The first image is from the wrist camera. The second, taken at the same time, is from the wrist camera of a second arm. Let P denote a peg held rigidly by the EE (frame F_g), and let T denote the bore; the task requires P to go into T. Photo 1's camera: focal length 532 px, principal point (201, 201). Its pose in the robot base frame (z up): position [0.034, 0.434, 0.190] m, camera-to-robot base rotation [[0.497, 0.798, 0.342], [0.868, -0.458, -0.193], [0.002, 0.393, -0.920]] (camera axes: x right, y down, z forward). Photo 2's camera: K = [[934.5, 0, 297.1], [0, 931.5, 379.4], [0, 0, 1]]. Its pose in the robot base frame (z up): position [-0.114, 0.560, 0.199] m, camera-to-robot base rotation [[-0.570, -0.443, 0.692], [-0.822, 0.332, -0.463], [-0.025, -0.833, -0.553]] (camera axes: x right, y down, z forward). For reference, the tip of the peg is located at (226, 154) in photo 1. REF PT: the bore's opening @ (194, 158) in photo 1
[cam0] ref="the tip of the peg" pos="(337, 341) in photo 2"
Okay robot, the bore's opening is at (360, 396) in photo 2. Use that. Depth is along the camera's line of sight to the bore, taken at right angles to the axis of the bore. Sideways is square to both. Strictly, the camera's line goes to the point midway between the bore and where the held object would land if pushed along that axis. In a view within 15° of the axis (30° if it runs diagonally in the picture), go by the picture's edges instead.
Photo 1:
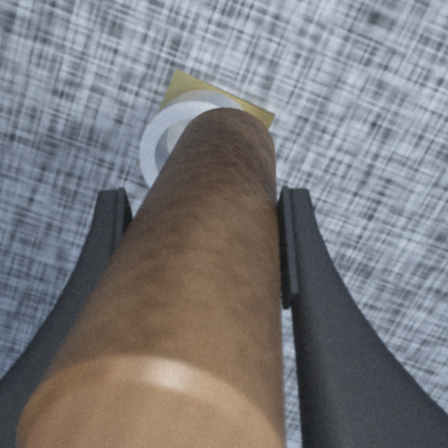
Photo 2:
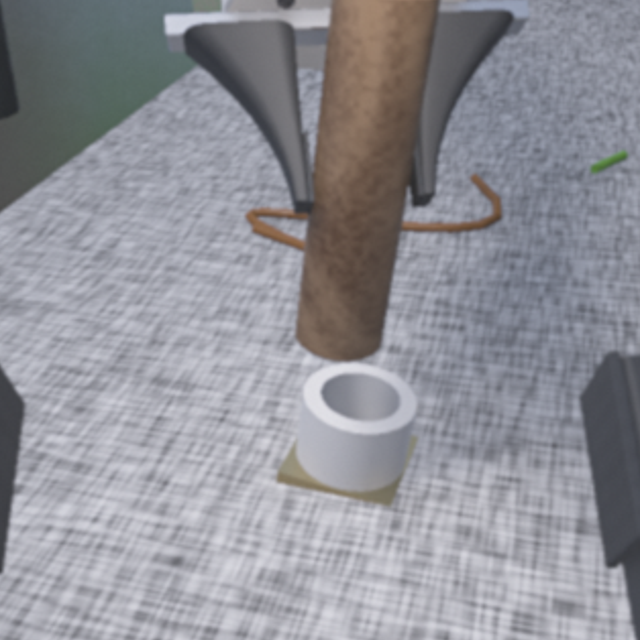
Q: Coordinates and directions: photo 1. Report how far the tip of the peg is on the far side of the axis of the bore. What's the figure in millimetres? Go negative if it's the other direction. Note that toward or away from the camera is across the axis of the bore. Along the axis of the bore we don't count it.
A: -13
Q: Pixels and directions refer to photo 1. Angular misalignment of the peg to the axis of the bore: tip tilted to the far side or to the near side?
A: near side
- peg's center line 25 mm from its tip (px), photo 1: (217, 187)
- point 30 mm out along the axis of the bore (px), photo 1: (180, 188)
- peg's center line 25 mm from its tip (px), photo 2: (348, 266)
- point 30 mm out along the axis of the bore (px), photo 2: (374, 318)
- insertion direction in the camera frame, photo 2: [-0.10, 0.80, 0.59]
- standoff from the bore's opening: 27 mm
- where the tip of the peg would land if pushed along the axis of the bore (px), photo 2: (327, 412)
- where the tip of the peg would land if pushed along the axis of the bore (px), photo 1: (232, 132)
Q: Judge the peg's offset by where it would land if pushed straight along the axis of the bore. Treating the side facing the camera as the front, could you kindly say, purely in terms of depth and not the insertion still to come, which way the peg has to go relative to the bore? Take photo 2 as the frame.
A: Toward the back
